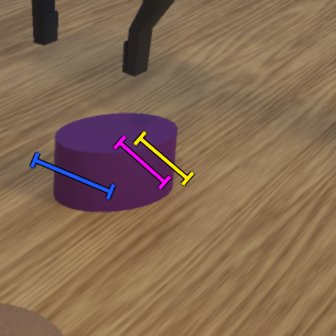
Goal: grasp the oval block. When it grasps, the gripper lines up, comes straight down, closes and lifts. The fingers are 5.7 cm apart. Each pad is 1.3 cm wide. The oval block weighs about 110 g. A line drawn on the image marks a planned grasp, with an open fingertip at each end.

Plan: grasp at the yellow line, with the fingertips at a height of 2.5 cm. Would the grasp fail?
Yes
